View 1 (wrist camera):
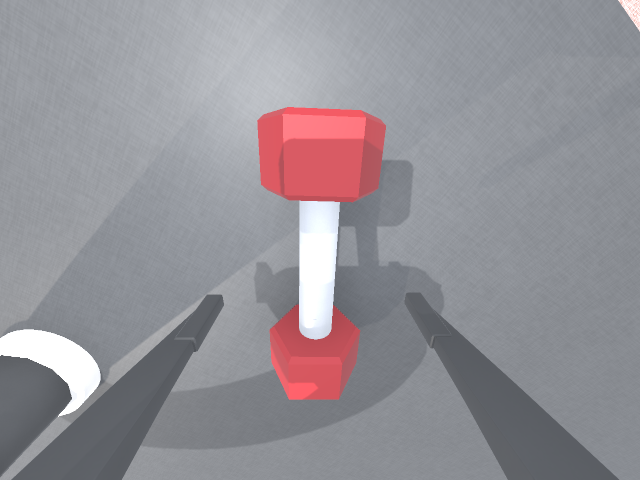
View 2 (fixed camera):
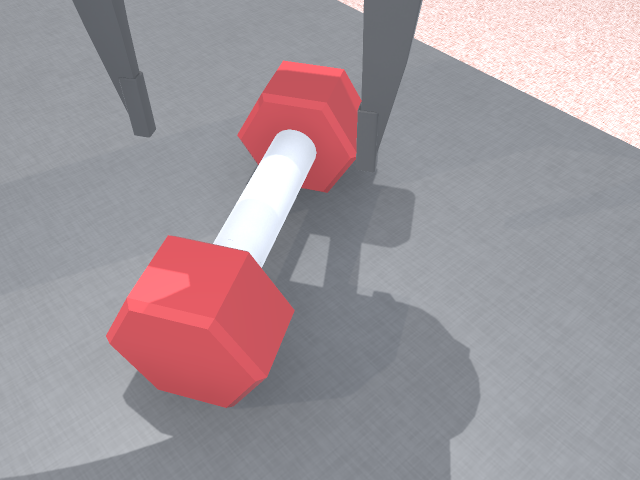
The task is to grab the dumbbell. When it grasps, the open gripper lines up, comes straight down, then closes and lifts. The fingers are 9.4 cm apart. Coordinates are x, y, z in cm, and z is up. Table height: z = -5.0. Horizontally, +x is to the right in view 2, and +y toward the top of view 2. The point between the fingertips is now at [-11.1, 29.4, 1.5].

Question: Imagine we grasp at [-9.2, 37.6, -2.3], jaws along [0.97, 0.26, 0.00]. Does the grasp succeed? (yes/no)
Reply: no
